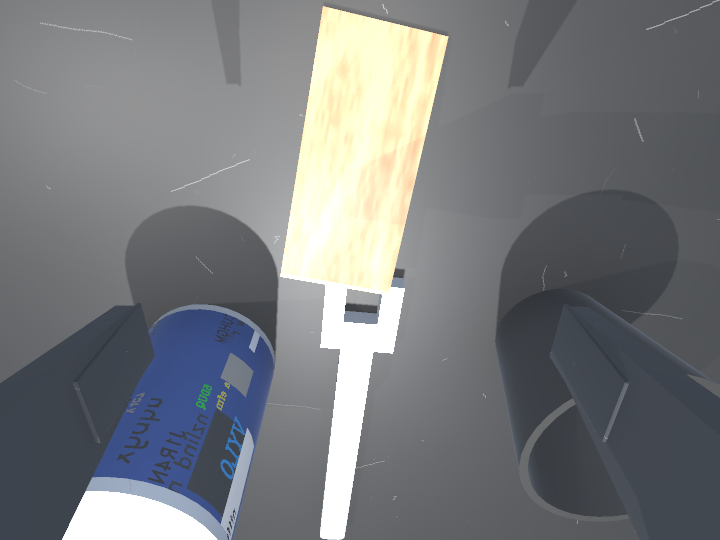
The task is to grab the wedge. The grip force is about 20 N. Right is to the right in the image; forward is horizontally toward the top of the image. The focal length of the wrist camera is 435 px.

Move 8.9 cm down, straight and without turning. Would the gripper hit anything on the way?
No.

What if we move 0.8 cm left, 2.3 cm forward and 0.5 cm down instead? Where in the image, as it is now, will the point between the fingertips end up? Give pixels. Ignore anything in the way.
[322, 243]

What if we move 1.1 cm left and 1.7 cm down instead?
[316, 296]

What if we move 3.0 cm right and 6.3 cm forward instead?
[502, 66]

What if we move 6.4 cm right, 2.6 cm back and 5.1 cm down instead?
[515, 307]

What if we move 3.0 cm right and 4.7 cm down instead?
[437, 252]

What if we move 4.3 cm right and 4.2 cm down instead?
[476, 257]

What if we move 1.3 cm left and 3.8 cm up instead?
[284, 454]

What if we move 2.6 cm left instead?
[252, 331]
